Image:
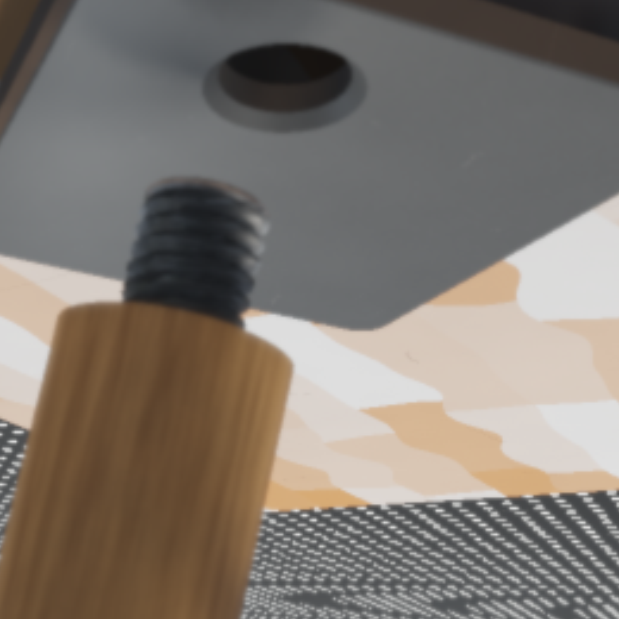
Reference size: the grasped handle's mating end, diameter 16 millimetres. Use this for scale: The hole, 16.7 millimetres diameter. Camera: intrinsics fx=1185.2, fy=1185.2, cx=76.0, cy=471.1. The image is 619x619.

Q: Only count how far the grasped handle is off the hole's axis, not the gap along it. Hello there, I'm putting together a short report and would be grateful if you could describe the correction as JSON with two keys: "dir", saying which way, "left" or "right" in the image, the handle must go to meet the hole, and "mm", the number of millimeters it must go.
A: {"dir": "right", "mm": 8.5}

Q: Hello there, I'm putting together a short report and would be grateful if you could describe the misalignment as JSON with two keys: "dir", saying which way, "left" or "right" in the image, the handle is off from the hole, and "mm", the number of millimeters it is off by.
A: {"dir": "left", "mm": 8.5}

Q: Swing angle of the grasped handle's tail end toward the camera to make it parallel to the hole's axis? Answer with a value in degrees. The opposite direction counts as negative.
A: 3

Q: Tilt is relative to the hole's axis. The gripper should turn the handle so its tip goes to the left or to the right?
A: So the tip goes to the left.

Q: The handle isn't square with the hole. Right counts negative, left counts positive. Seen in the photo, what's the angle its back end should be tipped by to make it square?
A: -8°

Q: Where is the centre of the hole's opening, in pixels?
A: [283, 90]

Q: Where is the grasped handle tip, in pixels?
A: [207, 204]

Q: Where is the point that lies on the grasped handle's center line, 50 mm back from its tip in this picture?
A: [115, 604]

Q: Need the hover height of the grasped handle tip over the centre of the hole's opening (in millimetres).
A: 16.4 mm

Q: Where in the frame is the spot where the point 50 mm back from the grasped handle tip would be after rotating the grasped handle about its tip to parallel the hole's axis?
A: [177, 612]

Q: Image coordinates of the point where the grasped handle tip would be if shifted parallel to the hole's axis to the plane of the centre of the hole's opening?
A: [215, 84]
